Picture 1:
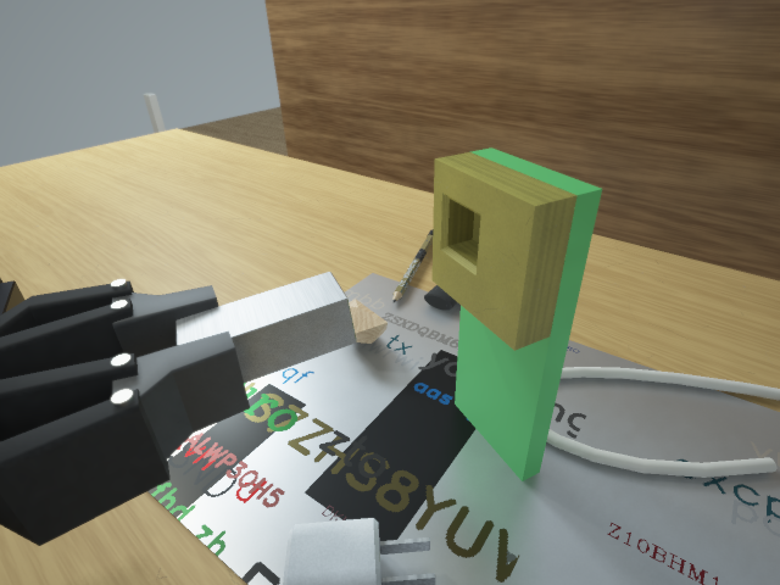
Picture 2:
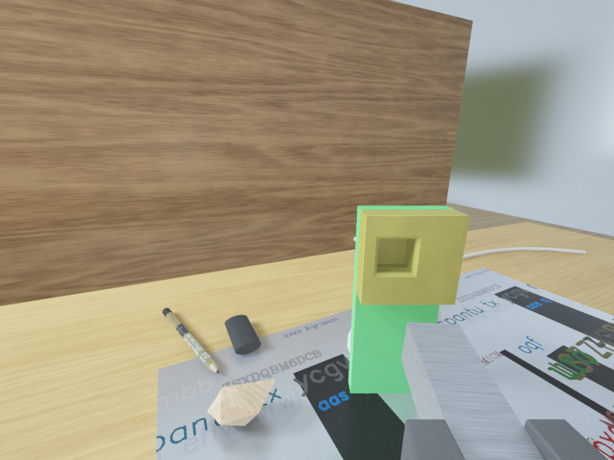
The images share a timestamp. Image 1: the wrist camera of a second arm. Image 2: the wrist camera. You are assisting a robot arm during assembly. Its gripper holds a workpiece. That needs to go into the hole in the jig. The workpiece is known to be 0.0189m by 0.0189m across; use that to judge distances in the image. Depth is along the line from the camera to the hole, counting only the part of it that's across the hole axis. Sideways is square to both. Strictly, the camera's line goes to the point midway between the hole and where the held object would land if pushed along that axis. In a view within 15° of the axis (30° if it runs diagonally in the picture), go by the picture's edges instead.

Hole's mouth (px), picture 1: [458, 233]
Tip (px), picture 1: [344, 306]
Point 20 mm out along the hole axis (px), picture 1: [410, 246]
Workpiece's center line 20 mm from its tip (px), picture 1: [288, 325]
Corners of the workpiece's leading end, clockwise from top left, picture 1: [331, 272], [347, 298], [356, 340], [340, 313]
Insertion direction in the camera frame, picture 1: [0.89, -0.27, 0.37]
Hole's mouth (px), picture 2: [396, 257]
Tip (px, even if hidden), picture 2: [428, 341]
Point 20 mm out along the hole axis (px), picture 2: [410, 273]
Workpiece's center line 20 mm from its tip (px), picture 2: [449, 388]
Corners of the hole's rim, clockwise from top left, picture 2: [379, 240], [417, 239], [413, 273], [377, 273]
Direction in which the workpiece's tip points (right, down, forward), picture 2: [0.08, -0.38, 0.92]
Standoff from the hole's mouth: 46.2 mm
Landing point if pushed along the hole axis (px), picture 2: [392, 285]
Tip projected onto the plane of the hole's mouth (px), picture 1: [455, 272]

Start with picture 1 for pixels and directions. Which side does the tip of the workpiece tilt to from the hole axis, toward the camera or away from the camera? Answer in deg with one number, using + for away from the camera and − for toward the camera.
-6.7

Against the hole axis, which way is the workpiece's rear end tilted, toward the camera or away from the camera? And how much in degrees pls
6.7° away

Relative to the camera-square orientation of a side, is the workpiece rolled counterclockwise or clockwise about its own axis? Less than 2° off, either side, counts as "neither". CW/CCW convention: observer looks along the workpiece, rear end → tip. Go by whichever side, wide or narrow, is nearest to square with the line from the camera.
Clockwise

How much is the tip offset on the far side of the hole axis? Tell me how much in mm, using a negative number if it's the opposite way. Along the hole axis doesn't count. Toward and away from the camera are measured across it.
9.6

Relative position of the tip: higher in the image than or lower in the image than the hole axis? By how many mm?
13.7 mm lower
